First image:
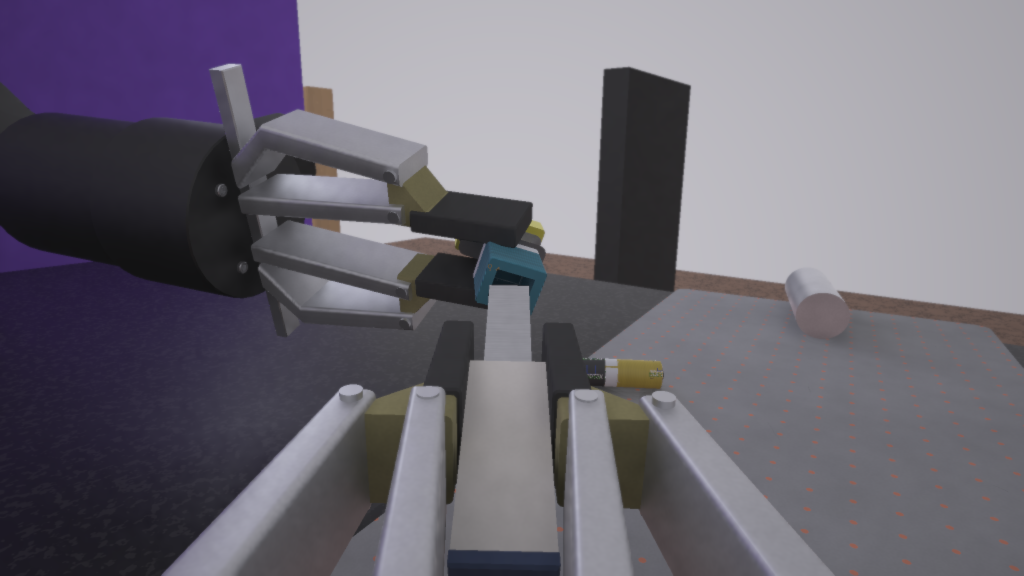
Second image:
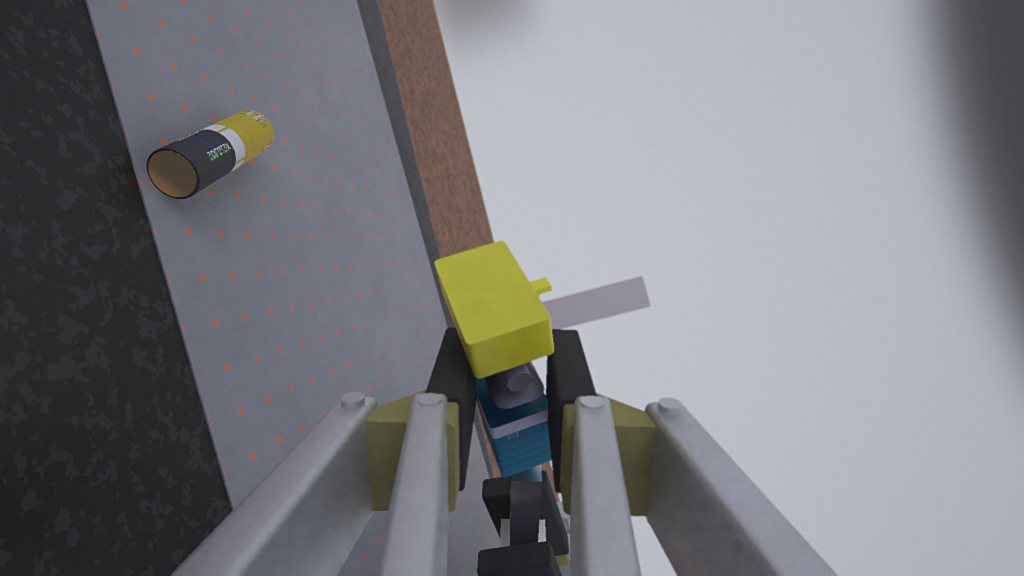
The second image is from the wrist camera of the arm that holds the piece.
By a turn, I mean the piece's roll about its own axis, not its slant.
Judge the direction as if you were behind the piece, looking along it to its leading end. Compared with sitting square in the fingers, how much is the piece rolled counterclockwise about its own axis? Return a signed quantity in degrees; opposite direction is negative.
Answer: 19
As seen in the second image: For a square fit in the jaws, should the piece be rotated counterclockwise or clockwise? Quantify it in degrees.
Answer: clockwise, 19°
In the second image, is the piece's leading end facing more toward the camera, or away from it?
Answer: away
